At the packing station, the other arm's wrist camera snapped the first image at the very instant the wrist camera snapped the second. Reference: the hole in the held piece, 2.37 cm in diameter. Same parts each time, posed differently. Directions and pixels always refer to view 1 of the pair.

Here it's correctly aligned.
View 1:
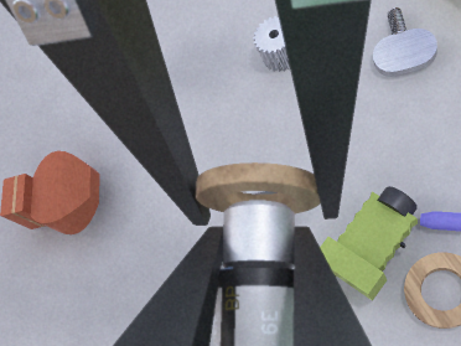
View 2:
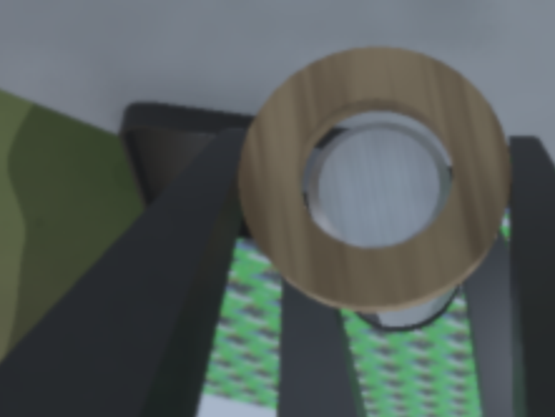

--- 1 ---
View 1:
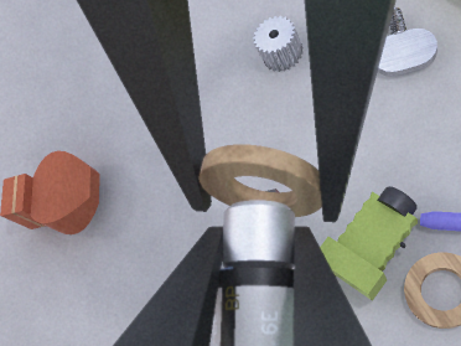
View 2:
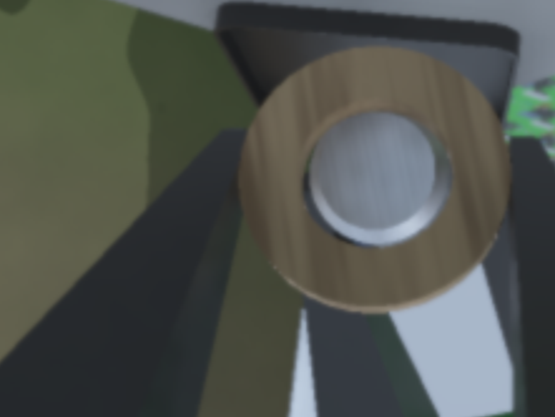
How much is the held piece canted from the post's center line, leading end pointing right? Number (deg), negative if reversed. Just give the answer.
-10
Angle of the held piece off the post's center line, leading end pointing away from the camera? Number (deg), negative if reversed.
-7
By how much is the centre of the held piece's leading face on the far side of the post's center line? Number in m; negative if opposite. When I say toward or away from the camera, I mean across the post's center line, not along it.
-0.0026
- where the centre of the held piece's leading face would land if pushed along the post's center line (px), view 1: (261, 206)
